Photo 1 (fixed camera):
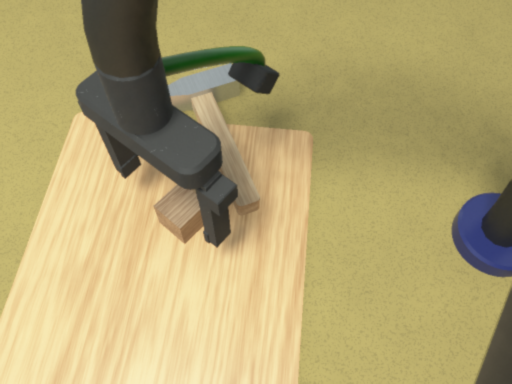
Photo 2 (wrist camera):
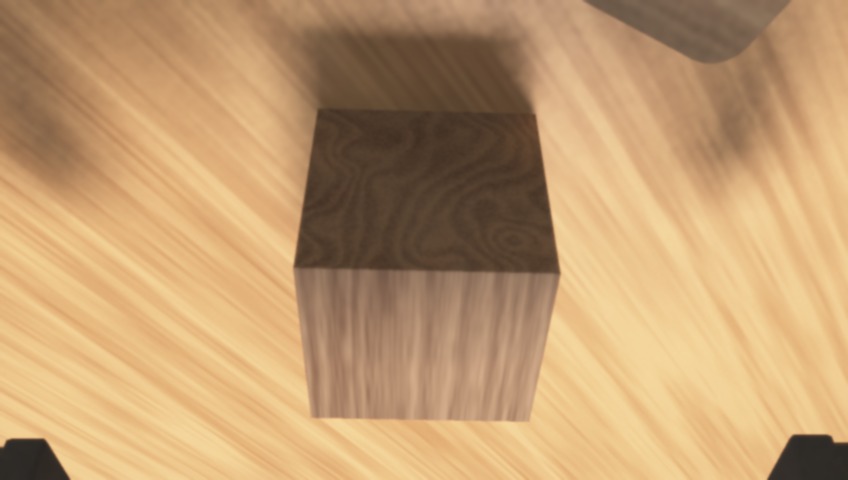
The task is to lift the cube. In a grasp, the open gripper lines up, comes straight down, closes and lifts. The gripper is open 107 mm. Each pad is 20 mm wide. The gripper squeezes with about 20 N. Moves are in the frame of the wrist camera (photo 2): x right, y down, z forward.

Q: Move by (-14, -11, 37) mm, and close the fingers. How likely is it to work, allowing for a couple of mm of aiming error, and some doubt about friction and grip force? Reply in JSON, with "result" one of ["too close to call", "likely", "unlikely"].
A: {"result": "unlikely"}
